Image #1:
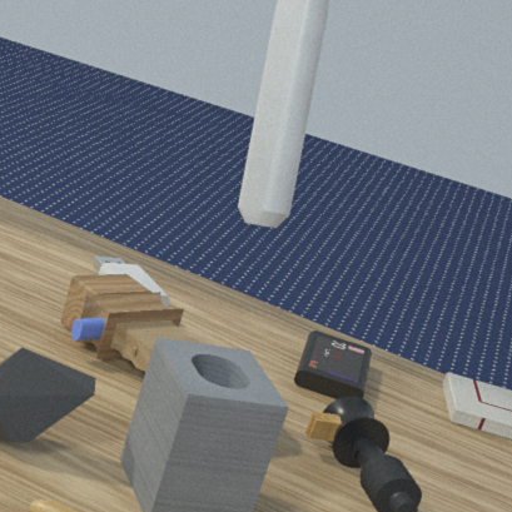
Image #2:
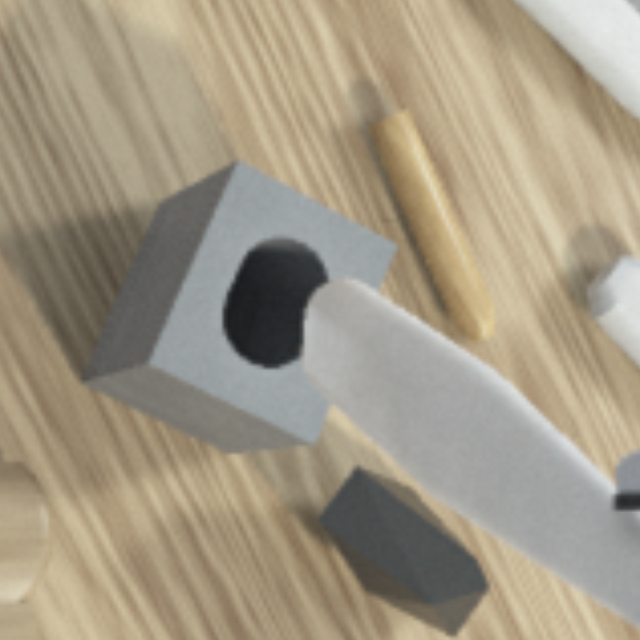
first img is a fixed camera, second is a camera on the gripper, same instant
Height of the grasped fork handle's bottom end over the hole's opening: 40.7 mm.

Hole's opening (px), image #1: (220, 371)
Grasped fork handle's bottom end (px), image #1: (260, 225)
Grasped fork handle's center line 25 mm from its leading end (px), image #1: (277, 135)
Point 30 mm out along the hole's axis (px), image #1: (251, 274)
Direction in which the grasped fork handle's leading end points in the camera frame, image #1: [-0.17, 0.98, 0.11]
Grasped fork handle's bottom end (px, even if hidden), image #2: (334, 331)
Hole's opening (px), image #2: (276, 302)
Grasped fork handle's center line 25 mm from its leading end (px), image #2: (382, 369)
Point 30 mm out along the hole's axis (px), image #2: (350, 279)
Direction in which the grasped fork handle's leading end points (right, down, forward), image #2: [-0.39, -0.27, 0.88]
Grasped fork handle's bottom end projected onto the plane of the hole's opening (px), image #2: (234, 356)
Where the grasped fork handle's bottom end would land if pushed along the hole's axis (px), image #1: (218, 355)
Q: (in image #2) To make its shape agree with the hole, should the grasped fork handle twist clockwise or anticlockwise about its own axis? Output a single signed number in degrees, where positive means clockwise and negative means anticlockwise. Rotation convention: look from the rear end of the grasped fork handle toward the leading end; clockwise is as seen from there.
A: +24.2
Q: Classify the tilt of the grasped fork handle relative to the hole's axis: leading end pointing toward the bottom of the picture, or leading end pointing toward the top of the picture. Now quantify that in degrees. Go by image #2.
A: 13.3° up
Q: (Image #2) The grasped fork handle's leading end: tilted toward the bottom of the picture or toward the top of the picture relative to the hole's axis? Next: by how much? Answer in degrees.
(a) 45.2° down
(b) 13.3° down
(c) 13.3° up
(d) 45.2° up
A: c
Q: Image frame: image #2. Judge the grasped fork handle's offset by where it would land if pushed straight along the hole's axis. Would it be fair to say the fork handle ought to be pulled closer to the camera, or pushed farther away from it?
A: pushed
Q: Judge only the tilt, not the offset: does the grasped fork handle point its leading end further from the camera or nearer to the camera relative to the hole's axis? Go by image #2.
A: Further
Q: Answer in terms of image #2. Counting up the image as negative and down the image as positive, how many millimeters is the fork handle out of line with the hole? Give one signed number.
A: +6.2 mm
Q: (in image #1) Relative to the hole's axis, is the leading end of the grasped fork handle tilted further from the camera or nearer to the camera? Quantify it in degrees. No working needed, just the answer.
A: 16.5° nearer
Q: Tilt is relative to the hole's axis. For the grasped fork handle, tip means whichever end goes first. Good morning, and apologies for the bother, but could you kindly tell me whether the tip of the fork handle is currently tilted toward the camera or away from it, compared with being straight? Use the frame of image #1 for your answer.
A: Toward
